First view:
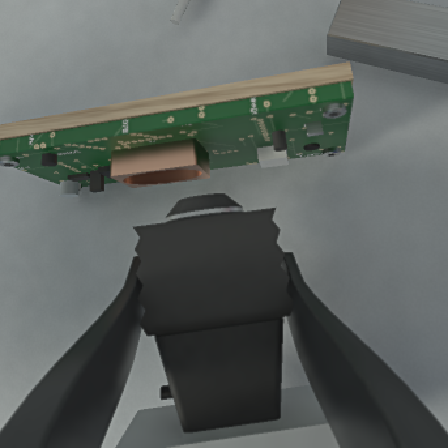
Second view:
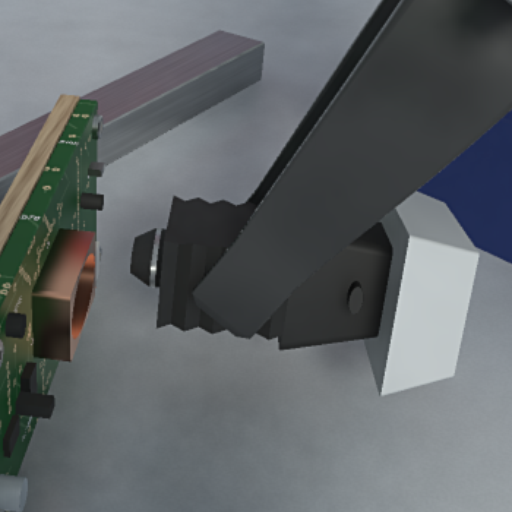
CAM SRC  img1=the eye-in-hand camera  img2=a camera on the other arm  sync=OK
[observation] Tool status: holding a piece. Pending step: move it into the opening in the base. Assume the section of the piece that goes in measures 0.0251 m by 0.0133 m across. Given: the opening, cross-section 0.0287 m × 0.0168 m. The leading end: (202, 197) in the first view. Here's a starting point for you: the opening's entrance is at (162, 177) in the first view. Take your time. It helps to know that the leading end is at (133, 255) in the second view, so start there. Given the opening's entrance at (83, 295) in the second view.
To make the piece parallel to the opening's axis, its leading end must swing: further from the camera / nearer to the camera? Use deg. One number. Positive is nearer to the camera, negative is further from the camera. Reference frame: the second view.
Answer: -3.8

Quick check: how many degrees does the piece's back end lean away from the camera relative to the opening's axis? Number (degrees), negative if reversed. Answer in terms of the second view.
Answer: 3.8

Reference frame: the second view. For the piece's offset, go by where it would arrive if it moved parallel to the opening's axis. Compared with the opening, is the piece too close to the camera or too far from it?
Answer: Too far

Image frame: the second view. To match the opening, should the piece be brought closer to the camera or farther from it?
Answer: Closer
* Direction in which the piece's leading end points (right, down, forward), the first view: [-0.13, -0.93, 0.34]
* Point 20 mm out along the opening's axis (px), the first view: (163, 235)

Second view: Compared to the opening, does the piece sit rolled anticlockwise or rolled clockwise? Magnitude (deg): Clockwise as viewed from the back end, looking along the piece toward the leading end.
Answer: Clockwise, 13.6°
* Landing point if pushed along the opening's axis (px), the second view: (95, 250)

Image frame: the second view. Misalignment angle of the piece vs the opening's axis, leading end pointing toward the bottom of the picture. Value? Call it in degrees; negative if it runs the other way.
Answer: 0.7

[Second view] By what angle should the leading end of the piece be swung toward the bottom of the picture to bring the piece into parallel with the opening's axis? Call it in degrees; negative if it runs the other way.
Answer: -0.7
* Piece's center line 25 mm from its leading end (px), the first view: (212, 277)
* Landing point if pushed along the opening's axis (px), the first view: (200, 169)

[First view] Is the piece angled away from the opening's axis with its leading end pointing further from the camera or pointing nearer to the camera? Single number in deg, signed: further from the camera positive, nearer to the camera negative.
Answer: -0.3

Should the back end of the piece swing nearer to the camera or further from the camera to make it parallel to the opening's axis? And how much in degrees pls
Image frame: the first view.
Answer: Nearer, 0.3°
